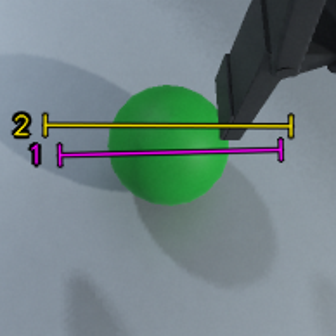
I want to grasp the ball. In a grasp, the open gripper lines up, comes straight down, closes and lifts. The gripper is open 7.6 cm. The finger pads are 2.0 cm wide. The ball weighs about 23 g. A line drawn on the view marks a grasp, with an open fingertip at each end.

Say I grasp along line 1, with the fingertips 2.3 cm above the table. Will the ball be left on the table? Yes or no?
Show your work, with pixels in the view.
Open fingertips: (59, 155) and (280, 149)
Way in: clear.
The fingers overlap it by 1.9 cm from their tips.
Width at the pads: 4.0 cm
Once gripped, the pads press on it about 10° from head-on.
Weight: about 23 g
Center of mass: (167, 145), 0.4 cm horizontally from the middle of where it's gripped
The pads can hold that.
Answer: No
